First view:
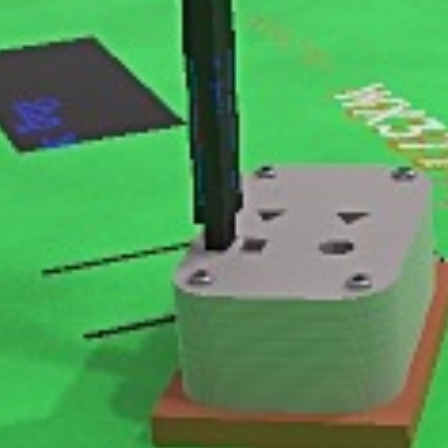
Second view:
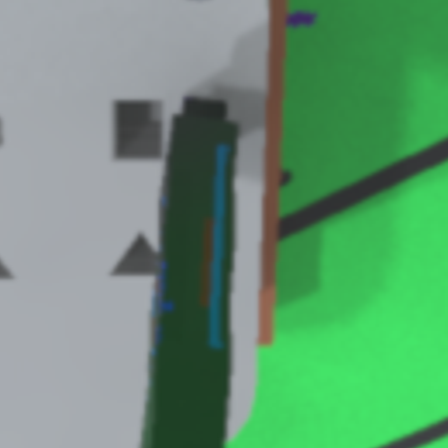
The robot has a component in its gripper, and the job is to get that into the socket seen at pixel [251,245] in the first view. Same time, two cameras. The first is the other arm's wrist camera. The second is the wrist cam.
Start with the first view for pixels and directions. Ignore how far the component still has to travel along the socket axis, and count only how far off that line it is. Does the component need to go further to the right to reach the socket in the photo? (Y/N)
Y
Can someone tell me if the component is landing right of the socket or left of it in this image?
It's landing left of it.
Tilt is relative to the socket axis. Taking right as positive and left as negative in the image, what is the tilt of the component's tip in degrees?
-2°
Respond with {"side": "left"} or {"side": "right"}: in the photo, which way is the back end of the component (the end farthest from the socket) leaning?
{"side": "right"}
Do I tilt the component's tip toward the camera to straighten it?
Yes.
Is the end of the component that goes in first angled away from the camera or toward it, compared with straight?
away
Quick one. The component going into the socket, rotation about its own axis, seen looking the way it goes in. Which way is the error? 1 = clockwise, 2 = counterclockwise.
1
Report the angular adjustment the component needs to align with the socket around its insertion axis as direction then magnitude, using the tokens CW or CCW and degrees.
CCW 7
